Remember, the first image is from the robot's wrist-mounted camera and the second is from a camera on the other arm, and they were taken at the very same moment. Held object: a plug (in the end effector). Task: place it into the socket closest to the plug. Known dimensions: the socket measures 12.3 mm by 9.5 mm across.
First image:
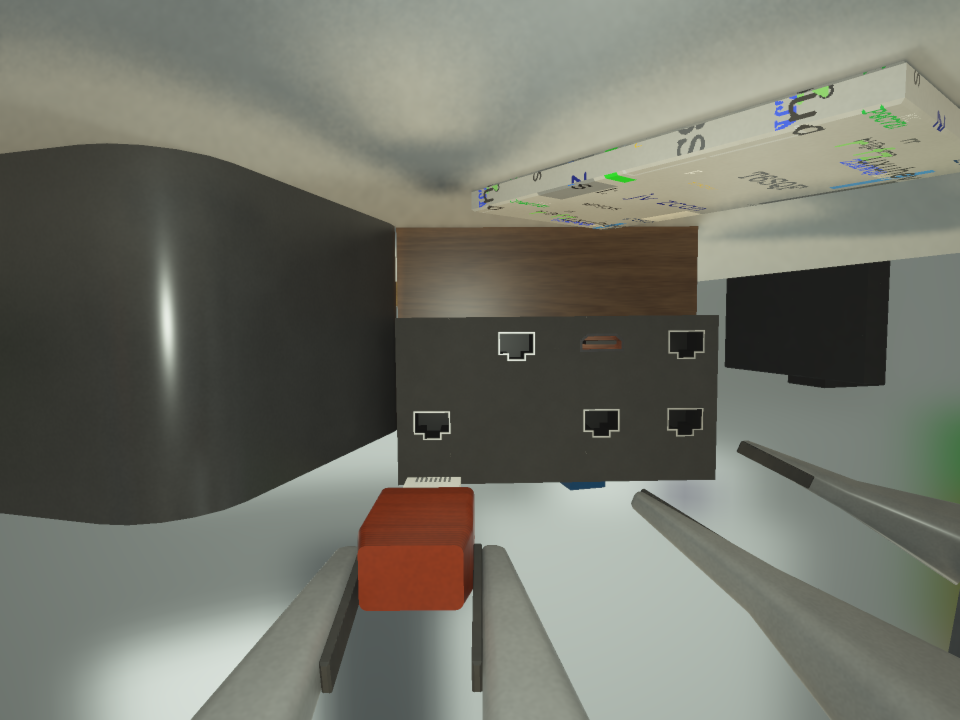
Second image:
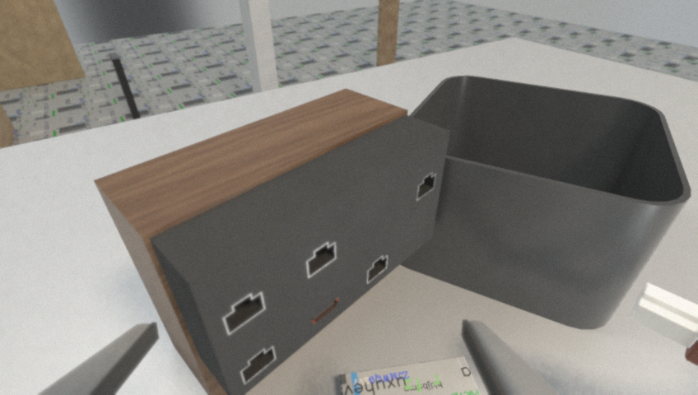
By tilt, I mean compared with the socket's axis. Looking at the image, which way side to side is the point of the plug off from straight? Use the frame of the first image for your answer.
Right
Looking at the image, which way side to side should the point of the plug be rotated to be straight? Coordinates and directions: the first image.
Left
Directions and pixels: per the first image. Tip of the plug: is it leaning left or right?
Right.
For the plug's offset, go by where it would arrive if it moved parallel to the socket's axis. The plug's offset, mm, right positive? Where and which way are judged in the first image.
5.3 mm
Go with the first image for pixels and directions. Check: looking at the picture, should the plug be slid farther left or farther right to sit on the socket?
Farther left
